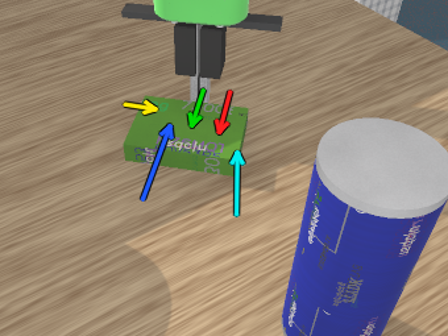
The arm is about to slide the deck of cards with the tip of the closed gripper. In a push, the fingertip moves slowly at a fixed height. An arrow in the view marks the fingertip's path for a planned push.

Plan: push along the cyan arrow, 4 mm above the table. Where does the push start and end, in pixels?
From [236, 214] to [237, 152]

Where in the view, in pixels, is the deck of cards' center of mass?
[187, 133]

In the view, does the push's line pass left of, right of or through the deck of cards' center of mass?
Right of it

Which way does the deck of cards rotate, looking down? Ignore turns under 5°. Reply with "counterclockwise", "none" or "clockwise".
counterclockwise
